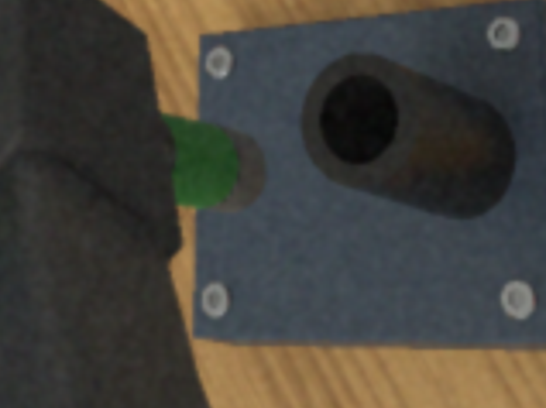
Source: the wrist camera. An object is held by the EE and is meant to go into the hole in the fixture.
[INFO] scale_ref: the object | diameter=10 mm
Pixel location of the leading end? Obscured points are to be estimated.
(231, 170)
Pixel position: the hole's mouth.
(358, 119)
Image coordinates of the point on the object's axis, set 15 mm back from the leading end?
(183, 161)
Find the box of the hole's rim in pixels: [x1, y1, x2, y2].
[319, 74, 398, 164]
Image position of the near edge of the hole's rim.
(396, 131)
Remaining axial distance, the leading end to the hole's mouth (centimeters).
2.53 cm
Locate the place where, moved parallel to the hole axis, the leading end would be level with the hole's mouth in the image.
(336, 202)
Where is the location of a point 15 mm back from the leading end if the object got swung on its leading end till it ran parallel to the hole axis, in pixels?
(161, 149)
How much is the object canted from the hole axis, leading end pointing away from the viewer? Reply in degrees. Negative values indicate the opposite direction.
12
